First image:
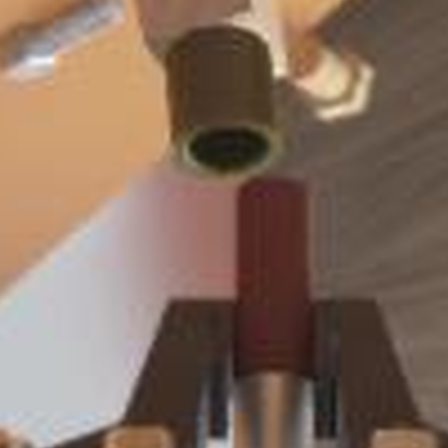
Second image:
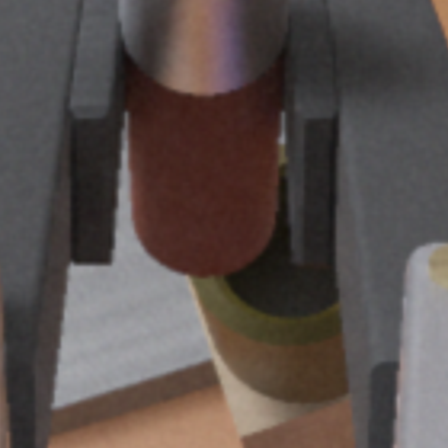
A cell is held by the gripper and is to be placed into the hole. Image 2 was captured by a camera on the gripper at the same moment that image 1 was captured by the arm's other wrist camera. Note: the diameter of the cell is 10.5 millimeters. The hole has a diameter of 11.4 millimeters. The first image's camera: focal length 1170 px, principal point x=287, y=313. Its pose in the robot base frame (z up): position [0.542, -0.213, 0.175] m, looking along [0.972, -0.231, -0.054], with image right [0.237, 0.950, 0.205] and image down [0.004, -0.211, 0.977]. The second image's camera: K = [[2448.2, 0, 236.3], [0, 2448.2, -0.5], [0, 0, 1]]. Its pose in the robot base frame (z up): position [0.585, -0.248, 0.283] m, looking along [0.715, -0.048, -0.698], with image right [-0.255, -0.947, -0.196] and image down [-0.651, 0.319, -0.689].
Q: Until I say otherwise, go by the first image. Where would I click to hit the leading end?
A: x=273, y=189

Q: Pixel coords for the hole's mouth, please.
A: x=227, y=151

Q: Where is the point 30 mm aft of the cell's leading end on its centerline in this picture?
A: x=272, y=396

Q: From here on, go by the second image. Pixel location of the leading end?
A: x=203, y=213

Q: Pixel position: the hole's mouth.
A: x=290, y=242

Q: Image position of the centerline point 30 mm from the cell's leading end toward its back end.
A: x=204, y=6

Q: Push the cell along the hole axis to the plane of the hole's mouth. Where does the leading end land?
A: x=213, y=244

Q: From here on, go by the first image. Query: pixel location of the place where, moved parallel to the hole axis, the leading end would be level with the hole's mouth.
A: x=268, y=147

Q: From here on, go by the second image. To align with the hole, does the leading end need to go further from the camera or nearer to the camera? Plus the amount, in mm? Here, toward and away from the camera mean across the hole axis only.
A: nearer, 1.5 mm

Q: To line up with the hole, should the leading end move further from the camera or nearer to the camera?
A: nearer

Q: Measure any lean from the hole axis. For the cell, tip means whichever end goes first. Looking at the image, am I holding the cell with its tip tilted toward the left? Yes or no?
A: Yes

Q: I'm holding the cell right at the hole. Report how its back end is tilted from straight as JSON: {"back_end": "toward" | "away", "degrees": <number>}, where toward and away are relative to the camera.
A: {"back_end": "away", "degrees": 3.9}

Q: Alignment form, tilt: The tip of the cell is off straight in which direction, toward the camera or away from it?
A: The tip is off straight by 3.9° toward the camera.

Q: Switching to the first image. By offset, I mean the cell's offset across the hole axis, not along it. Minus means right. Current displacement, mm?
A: -5.9 mm

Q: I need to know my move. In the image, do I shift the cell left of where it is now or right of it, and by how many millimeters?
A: Left of it, 5.9 mm

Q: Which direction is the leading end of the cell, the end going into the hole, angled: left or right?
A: right

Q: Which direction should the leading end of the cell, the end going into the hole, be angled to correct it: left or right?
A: left

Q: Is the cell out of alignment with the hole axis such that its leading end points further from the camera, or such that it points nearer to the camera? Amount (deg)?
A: nearer, 5.3 degrees

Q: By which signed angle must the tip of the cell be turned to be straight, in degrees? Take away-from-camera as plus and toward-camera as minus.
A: +5.3°
